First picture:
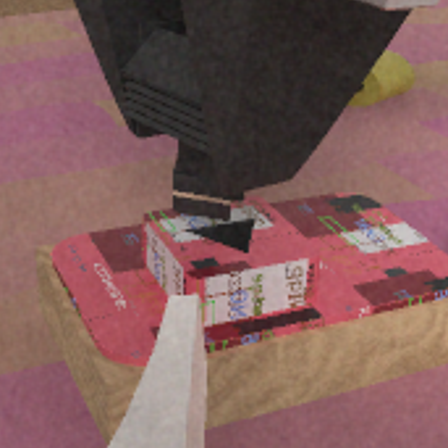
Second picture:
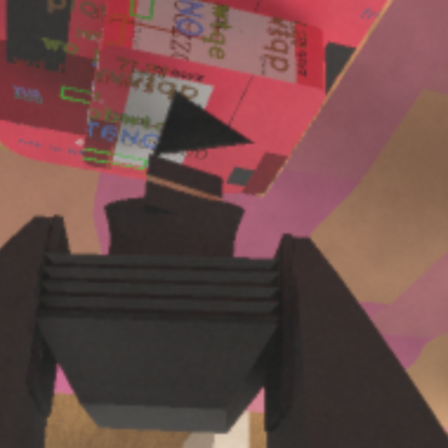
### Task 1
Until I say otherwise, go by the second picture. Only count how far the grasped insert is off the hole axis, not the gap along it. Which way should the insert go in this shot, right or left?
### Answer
It should go right.
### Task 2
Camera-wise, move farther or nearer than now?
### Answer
Nearer
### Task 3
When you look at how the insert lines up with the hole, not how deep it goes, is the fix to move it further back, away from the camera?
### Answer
No
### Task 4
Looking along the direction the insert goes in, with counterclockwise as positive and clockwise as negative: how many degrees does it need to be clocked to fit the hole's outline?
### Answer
-17°
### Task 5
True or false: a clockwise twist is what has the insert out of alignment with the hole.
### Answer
False
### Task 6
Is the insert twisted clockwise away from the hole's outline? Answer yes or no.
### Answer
No
